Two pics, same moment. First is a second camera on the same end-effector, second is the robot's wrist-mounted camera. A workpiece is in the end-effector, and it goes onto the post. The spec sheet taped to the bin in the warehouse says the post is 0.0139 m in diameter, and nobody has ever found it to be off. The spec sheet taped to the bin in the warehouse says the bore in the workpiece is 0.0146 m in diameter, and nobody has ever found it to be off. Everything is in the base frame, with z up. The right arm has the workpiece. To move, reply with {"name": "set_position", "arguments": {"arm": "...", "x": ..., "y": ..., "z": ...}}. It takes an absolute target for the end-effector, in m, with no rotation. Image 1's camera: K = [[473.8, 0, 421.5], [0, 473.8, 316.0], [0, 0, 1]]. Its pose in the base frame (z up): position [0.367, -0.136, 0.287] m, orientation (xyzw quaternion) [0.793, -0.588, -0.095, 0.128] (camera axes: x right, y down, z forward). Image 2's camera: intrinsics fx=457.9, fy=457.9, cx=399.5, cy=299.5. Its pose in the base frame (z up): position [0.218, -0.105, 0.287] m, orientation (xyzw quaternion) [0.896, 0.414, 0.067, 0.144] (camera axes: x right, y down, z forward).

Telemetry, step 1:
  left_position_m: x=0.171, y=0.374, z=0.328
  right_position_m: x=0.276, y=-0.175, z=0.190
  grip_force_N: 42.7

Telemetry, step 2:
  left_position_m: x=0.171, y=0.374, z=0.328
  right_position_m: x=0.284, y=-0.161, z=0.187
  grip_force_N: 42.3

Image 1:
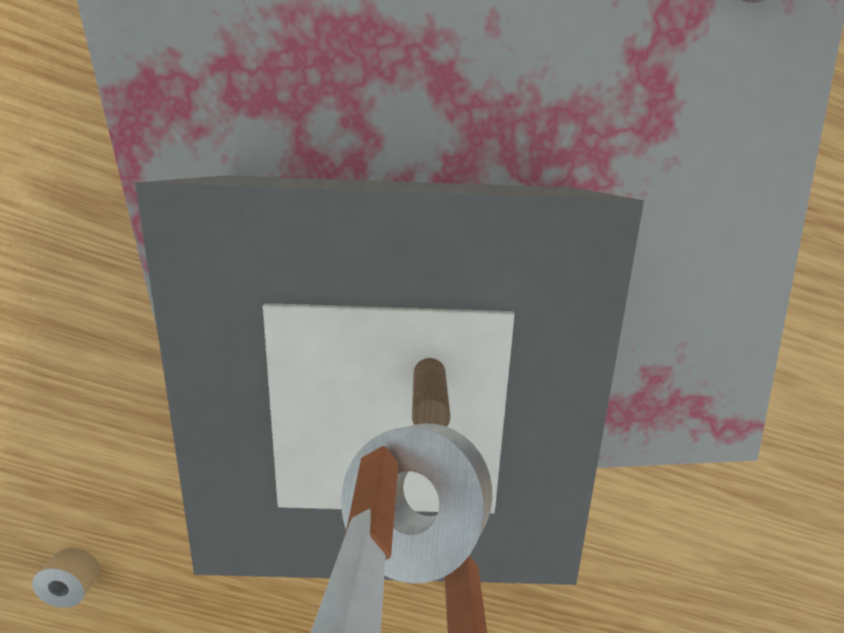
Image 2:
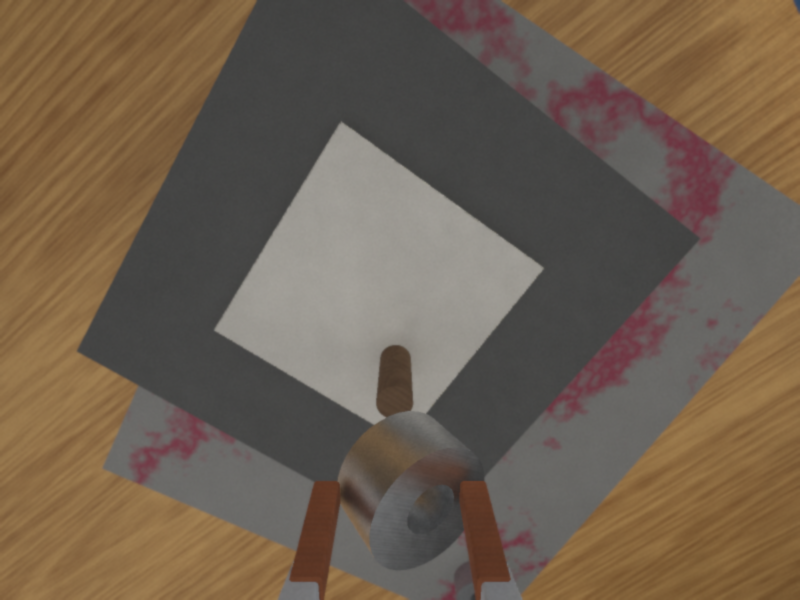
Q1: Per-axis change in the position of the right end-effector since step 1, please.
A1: x=0.008, y=0.014, z=-0.003
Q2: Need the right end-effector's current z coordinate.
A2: 0.187
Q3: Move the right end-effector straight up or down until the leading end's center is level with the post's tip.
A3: {"name": "set_position", "arguments": {"arm": "right", "x": 0.284, "y": -0.161, "z": 0.149}}
